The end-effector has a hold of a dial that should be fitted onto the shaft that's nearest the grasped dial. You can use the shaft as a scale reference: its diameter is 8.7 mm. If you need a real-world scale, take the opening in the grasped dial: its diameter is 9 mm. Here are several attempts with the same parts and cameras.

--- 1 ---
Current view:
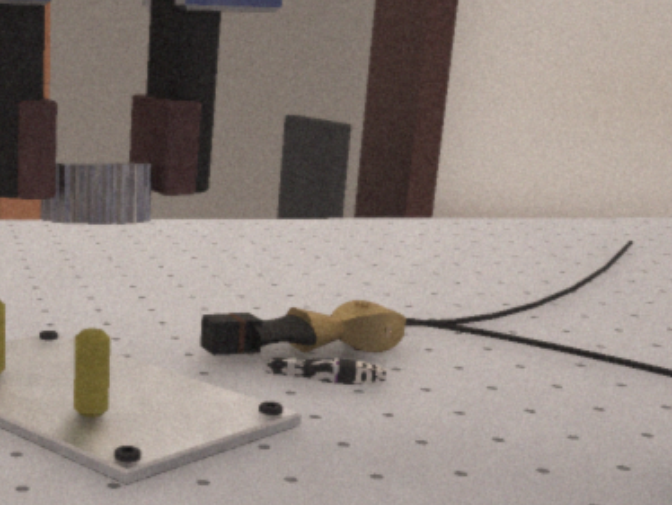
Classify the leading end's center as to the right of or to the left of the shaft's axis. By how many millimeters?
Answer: 0.0 mm
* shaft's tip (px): x=92, y=331

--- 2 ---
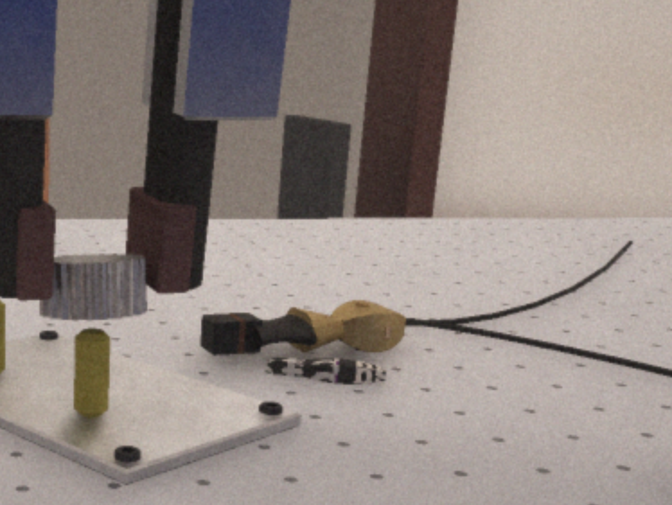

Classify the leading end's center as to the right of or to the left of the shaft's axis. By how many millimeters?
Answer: 0.0 mm
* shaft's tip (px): x=92, y=331

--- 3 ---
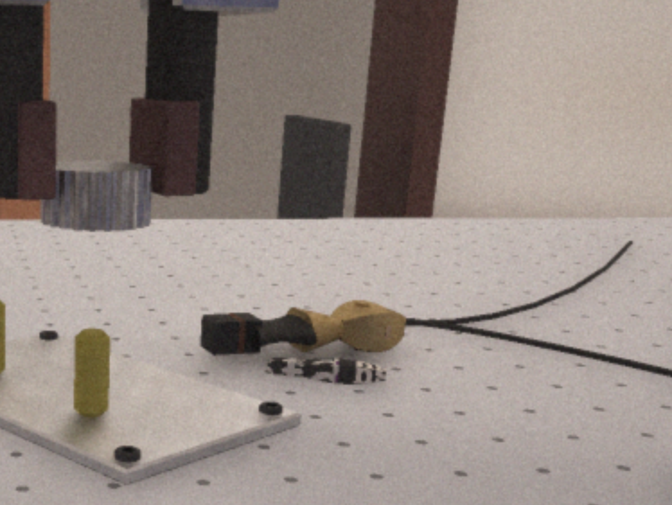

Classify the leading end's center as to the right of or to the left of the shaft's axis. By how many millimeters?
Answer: 0.0 mm
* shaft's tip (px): x=92, y=331

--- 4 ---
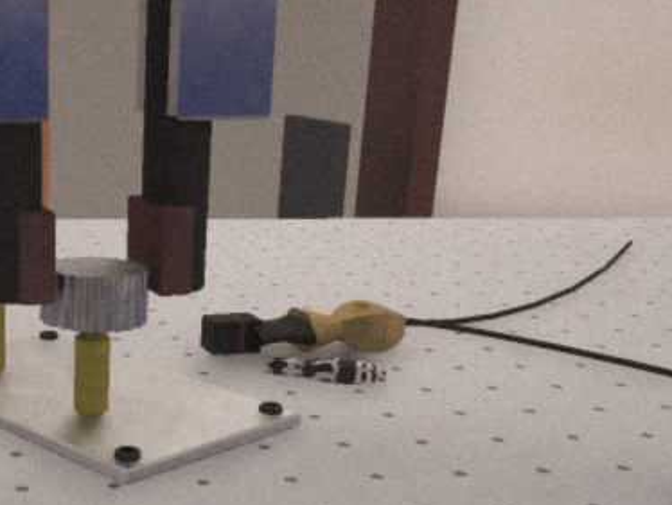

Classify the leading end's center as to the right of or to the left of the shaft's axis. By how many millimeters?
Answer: right, 0.1 mm
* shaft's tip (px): x=92, y=331

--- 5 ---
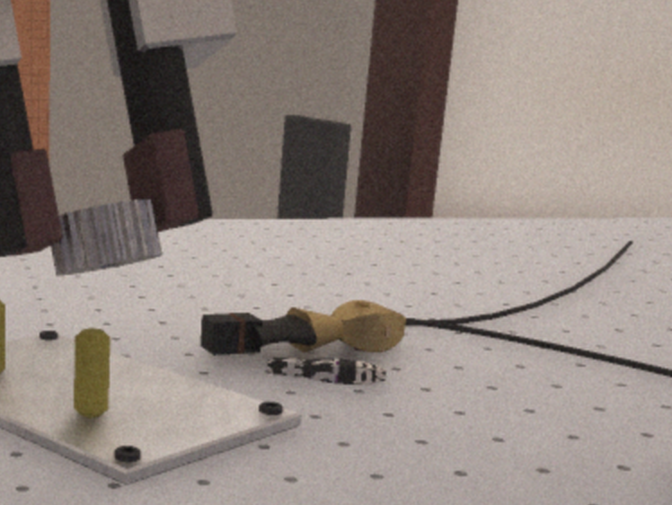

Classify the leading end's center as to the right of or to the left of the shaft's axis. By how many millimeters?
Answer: right, 3.6 mm
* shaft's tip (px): x=92, y=331
